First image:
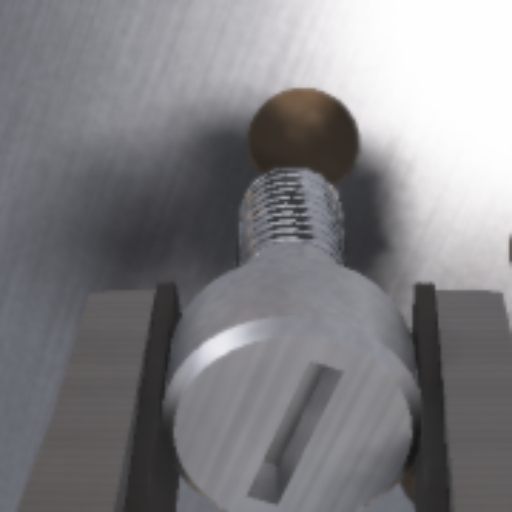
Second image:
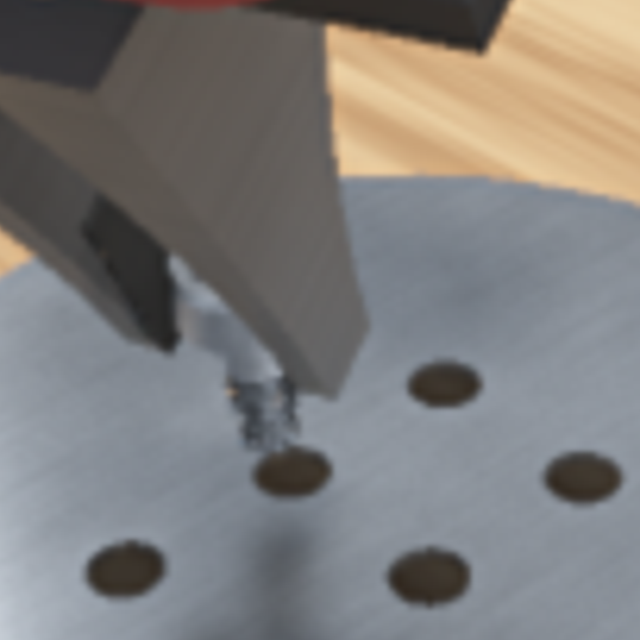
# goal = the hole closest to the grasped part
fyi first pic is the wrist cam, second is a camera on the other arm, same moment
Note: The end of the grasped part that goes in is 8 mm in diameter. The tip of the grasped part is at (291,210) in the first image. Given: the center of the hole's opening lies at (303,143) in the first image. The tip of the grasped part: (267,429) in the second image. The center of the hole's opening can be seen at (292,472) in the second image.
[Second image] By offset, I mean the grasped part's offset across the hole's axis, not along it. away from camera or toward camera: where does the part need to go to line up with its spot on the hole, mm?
away from camera, 2 mm
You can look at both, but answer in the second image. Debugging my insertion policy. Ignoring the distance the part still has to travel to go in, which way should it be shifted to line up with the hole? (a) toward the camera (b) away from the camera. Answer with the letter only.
b
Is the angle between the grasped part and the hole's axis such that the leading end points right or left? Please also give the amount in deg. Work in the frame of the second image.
3° right
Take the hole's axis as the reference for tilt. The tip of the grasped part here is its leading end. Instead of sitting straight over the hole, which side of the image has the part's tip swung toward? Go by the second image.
Right
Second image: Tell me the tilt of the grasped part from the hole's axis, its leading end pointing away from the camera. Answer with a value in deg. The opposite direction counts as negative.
10
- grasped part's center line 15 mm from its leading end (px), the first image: (291,312)
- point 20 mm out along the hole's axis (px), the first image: (292,210)
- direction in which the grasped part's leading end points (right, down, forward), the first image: [-0.05, -0.55, 0.84]
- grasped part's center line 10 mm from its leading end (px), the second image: (256,371)
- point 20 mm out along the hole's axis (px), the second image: (280,338)
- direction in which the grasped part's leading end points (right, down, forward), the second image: [0.04, 0.62, 0.79]
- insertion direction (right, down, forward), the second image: [0.01, 0.75, 0.66]
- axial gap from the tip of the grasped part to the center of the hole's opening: 9 mm
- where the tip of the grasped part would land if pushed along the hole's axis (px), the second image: (273,487)
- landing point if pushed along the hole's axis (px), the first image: (295,180)
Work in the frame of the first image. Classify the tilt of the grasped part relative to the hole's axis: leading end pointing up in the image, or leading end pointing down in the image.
up
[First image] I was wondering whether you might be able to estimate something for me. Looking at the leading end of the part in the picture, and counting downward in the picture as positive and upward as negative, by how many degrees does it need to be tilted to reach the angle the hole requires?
+10°
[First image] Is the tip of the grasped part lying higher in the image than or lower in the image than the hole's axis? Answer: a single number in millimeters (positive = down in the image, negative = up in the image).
3
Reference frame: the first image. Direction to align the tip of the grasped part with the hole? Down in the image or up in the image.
up
